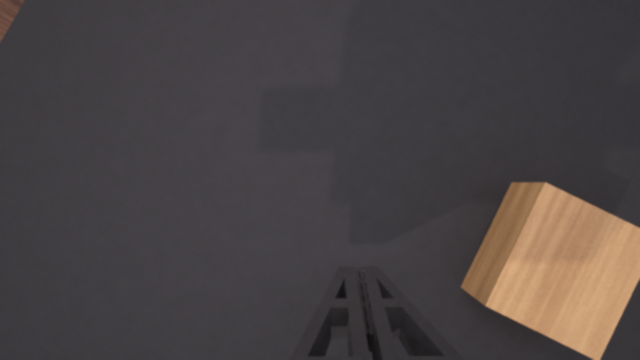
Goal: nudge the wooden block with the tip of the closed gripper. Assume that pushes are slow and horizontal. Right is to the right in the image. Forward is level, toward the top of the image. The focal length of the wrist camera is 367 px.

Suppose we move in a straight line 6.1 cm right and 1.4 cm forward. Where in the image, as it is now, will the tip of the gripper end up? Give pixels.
(561, 227)

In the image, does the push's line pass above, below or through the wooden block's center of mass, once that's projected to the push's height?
Above it

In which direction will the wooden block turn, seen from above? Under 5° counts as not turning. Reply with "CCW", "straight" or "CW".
CW

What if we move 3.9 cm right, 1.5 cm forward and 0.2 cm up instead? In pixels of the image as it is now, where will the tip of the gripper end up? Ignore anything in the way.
(491, 225)
